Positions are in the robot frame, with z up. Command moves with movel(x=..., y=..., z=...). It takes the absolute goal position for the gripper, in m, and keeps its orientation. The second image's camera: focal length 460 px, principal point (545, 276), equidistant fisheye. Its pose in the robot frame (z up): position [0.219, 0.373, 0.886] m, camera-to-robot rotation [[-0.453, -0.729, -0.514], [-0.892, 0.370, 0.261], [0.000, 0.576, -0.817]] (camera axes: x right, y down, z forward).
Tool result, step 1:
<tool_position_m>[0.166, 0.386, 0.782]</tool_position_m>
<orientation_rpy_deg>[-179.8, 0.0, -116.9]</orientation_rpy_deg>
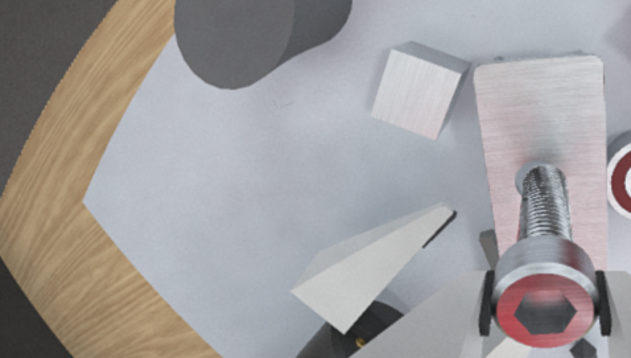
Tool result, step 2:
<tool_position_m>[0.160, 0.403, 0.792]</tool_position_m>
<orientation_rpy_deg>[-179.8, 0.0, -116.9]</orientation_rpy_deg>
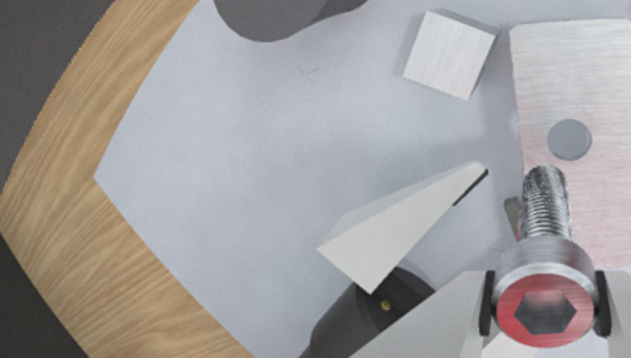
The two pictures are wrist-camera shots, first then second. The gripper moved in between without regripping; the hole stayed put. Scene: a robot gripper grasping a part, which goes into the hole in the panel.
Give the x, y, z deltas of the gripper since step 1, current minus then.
[-0.006, 0.017, 0.010]
